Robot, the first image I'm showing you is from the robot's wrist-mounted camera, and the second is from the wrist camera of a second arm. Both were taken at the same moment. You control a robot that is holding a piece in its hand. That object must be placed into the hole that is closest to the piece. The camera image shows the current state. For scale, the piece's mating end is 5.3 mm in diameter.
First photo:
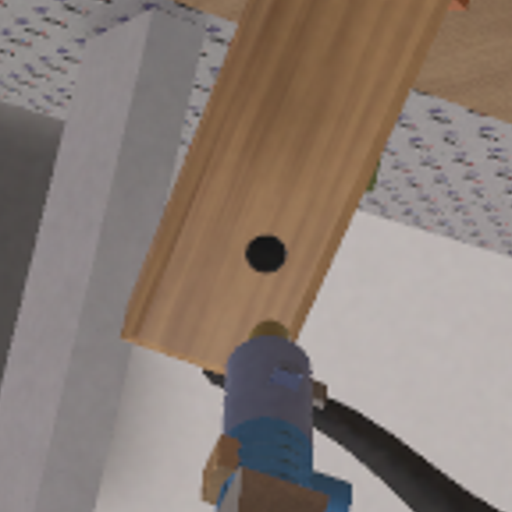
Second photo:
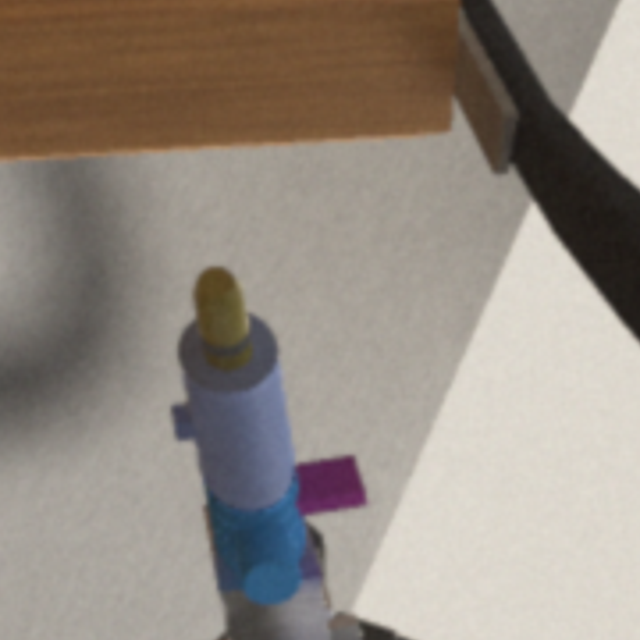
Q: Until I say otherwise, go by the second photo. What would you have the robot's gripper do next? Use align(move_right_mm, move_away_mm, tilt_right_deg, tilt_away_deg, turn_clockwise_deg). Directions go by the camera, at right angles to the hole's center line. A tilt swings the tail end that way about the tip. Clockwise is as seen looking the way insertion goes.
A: align(-2.3, 0.7, -7, 0, 0)
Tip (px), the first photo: (270, 332)
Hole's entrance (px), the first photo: (266, 254)
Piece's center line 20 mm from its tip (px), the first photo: (267, 427)
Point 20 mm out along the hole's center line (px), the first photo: (268, 310)
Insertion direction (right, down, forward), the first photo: [0.01, -0.36, 0.93]
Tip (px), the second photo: (215, 281)
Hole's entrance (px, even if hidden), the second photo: (191, 96)
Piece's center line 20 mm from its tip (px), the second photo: (241, 431)
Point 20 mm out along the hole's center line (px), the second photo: (193, 261)
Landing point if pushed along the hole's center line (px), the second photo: (214, 102)
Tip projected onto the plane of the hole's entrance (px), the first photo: (267, 269)
